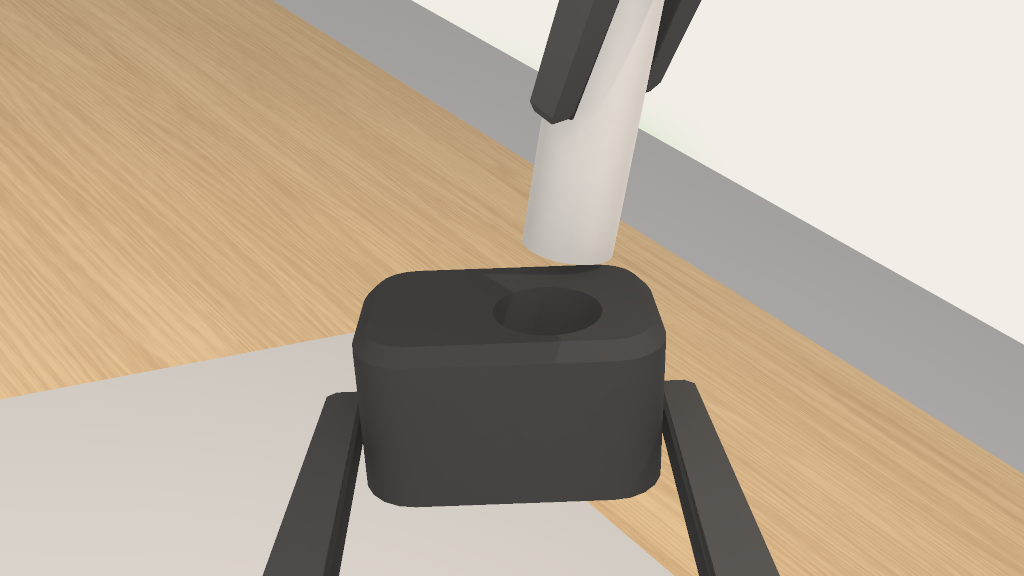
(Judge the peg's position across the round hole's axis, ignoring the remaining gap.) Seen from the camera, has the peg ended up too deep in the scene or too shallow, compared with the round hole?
Too deep
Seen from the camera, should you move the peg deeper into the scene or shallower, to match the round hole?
Shallower
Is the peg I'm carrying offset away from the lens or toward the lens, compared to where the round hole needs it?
It's offset away from the lens.
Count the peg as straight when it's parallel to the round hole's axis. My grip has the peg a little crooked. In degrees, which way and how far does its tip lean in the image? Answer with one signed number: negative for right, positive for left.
10°
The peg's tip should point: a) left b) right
b
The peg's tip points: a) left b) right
a
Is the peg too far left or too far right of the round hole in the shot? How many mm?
Right, 3 mm
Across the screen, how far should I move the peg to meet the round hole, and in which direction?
3 mm to the left
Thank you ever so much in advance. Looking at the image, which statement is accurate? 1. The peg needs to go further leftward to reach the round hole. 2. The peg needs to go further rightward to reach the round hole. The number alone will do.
1
